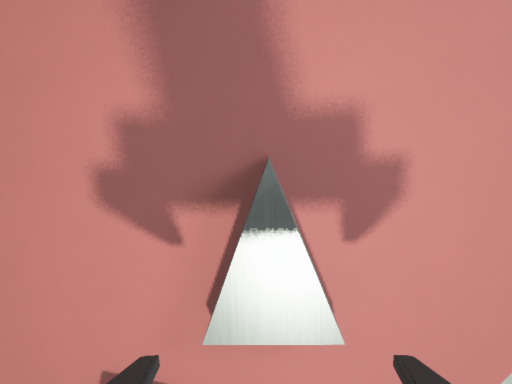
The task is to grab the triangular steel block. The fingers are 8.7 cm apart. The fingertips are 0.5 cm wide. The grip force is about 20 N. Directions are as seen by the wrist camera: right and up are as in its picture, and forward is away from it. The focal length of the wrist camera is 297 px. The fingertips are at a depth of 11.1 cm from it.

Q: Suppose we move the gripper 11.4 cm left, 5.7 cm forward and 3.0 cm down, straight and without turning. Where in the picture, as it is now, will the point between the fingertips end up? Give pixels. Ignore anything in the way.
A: (66, 356)

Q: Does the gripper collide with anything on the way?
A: No.

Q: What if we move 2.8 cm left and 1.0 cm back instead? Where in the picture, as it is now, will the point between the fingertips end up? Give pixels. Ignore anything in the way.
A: (192, 376)

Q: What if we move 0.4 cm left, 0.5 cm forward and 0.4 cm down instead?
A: (264, 364)

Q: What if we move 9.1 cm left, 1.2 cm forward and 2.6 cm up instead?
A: (52, 280)

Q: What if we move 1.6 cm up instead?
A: (274, 316)

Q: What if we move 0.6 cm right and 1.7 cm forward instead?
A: (284, 337)
